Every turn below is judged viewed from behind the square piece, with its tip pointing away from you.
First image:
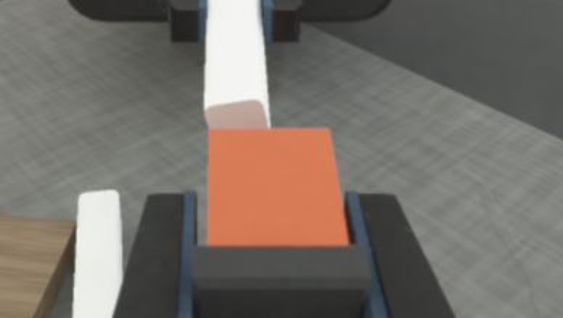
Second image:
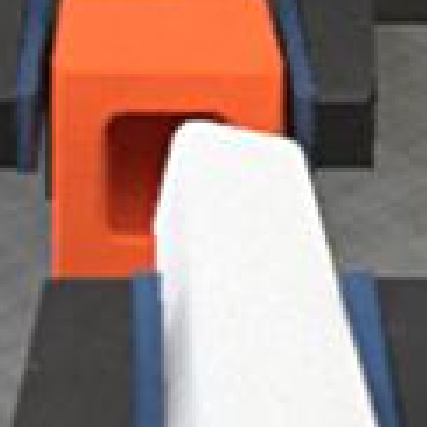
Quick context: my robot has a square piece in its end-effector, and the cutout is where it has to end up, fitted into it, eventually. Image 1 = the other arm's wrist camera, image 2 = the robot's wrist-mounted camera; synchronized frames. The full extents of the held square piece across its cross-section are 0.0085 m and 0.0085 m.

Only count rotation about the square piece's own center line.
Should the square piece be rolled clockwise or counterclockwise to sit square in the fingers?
counterclockwise
